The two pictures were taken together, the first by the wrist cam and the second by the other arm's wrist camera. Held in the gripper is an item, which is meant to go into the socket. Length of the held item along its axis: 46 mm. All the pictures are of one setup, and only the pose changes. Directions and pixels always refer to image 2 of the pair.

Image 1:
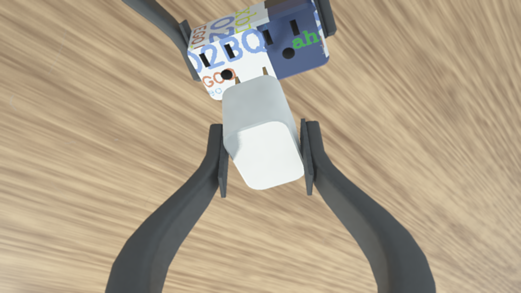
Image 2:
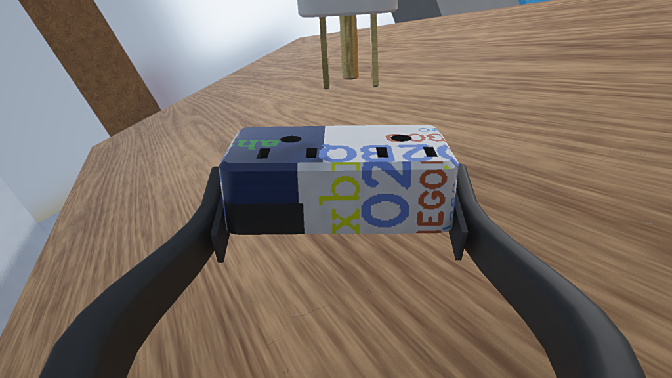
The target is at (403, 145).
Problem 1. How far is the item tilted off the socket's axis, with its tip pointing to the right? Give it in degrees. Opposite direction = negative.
+3

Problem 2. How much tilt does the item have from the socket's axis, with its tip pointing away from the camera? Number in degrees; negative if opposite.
-2

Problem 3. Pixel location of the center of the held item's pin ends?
(350, 82)

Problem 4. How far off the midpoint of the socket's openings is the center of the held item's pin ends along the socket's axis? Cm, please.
1.58 cm

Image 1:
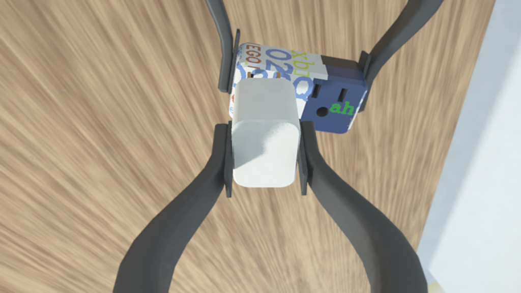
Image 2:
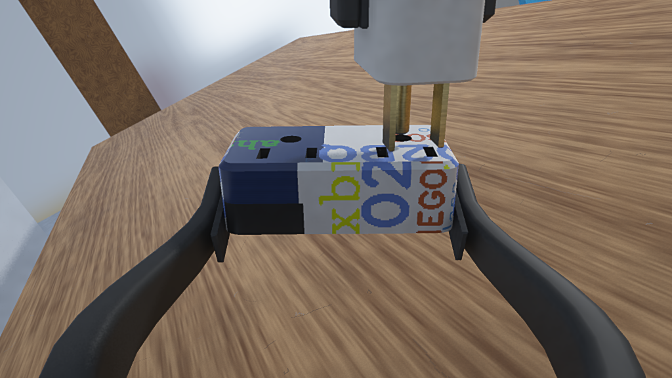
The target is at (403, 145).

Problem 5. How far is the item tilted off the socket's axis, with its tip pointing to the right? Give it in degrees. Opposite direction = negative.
0

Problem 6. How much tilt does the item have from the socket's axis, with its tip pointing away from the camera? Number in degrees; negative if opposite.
0

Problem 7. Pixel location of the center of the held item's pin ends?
(406, 139)

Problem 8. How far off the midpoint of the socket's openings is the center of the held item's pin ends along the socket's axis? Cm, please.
0.34 cm

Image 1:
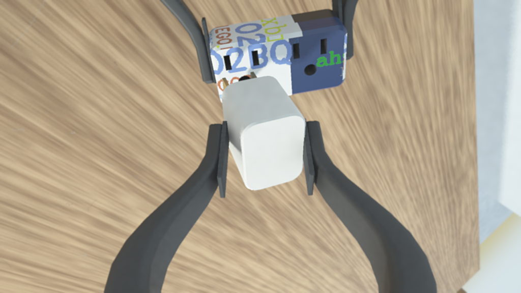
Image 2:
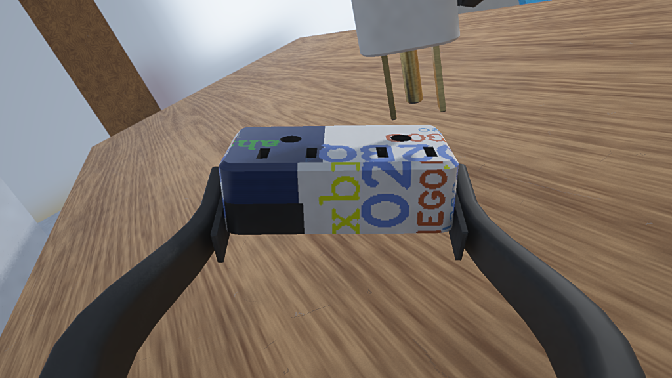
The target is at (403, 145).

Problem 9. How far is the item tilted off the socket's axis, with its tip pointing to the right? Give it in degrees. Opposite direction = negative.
+11

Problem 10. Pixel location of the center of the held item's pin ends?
(416, 107)

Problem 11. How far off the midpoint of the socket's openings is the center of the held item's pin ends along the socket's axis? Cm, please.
0.94 cm

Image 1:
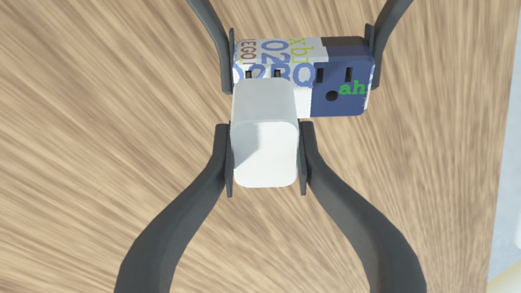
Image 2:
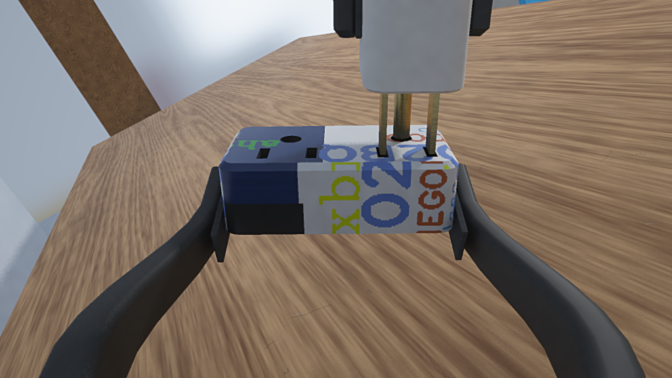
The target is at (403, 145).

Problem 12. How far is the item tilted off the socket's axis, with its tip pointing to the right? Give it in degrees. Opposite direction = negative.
0

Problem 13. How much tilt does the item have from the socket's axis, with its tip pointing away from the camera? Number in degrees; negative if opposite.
0

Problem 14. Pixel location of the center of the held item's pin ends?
(403, 144)

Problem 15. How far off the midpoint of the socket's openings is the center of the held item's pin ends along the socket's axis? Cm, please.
0.02 cm

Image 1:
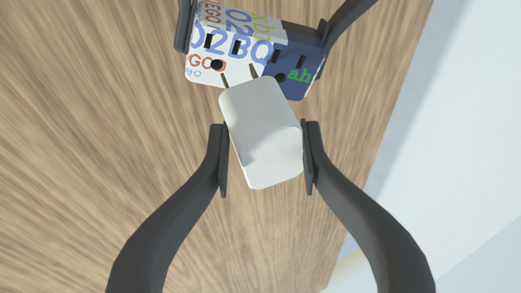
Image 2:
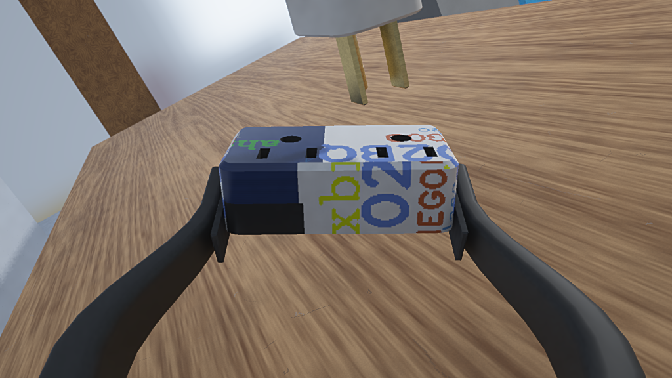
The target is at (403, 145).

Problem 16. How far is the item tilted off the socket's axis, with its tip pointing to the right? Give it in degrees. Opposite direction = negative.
+14

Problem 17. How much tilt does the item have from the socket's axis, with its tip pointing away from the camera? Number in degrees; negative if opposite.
+2

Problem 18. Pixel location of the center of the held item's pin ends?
(370, 93)

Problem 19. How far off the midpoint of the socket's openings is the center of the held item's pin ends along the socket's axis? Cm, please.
1.38 cm
